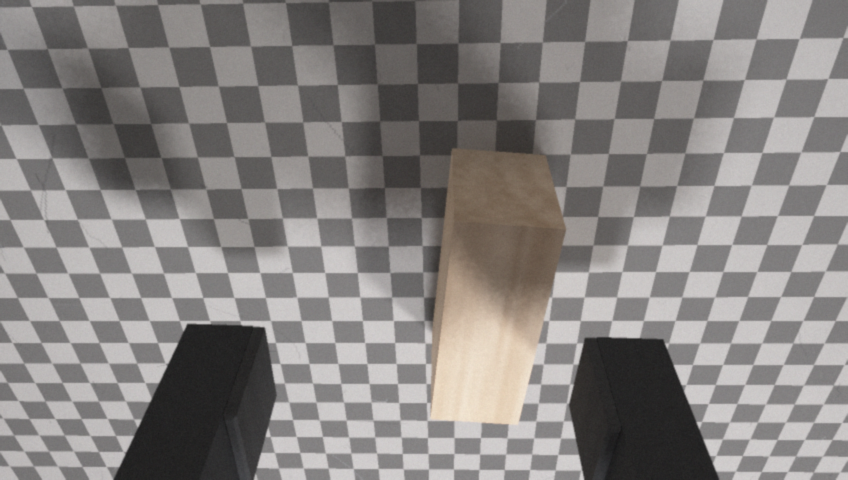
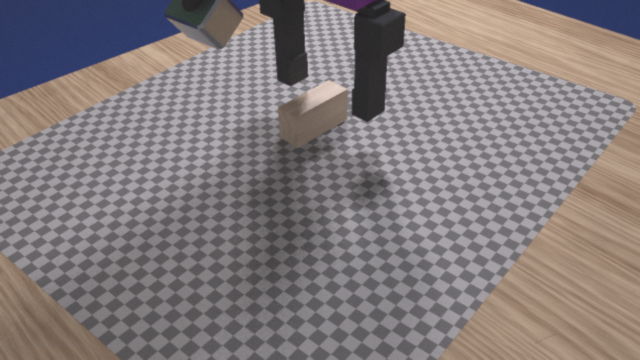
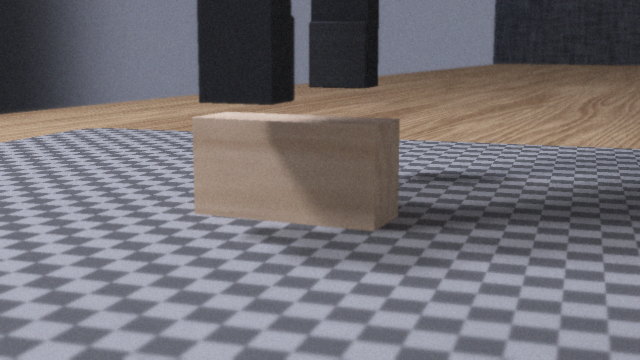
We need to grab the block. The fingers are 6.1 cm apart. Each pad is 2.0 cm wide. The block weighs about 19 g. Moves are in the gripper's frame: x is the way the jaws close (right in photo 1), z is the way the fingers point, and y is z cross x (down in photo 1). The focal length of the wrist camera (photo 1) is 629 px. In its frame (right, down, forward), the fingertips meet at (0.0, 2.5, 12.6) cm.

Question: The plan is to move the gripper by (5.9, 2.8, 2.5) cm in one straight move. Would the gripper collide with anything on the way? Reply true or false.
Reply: true

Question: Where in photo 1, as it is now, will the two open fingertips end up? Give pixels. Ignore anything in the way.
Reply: (533, 373) and (769, 381)

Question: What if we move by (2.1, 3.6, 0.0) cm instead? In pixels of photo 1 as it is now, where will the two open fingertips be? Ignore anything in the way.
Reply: (381, 470) and (642, 479)

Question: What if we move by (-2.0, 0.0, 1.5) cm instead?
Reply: (196, 308) and (473, 317)

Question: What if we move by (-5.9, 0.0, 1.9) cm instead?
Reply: (27, 291) and (297, 299)

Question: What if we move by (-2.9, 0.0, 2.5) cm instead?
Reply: (170, 277) and (432, 285)

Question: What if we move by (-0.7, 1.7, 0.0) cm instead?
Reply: (249, 415) and (530, 425)
